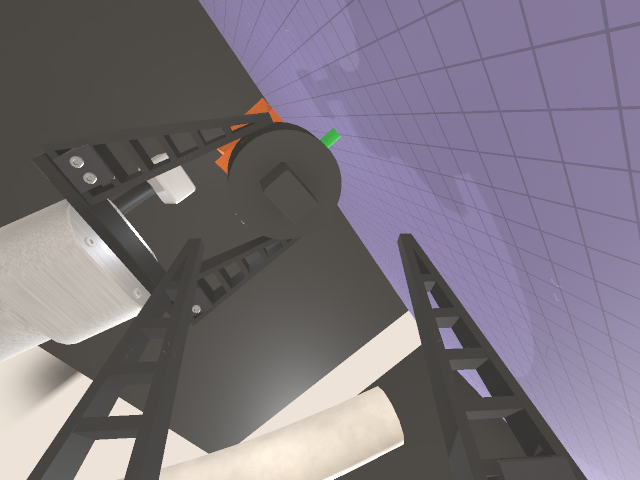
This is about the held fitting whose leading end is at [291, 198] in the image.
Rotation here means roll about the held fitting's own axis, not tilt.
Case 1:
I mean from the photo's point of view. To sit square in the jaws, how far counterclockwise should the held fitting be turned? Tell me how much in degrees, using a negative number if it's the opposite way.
-18
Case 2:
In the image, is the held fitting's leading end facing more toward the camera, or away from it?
toward
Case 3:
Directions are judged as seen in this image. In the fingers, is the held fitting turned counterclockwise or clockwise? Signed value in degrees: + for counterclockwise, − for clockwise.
18
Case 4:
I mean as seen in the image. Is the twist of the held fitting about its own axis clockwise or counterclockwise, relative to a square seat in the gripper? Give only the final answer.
counterclockwise
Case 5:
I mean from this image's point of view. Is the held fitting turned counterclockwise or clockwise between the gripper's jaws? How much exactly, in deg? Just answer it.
18° counterclockwise
